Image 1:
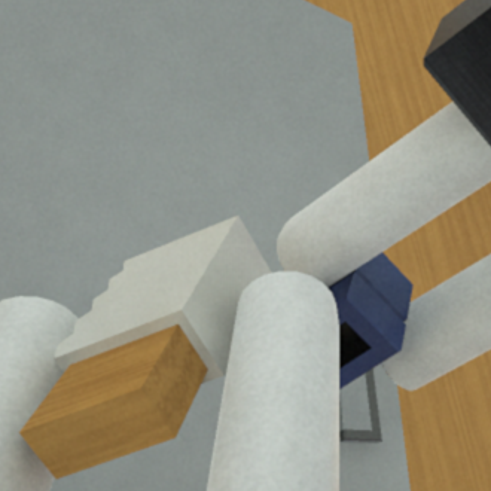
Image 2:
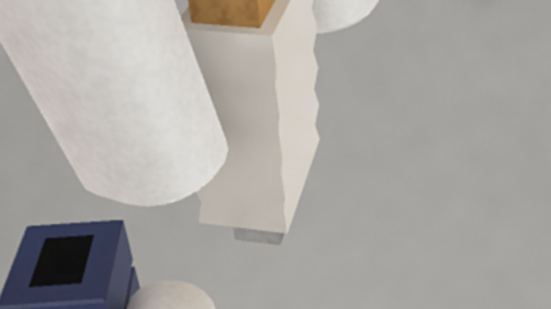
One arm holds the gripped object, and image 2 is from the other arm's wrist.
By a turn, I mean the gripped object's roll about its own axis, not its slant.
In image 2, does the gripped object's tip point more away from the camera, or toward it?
away
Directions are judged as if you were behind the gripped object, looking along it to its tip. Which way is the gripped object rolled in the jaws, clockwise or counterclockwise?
counterclockwise
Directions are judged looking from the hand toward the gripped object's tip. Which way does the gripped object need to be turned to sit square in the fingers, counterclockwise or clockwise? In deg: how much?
clockwise, 20 degrees
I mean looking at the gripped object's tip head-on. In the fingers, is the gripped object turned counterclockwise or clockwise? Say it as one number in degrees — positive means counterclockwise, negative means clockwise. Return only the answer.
-20
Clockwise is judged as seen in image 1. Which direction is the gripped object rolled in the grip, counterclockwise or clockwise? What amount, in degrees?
counterclockwise, 20 degrees
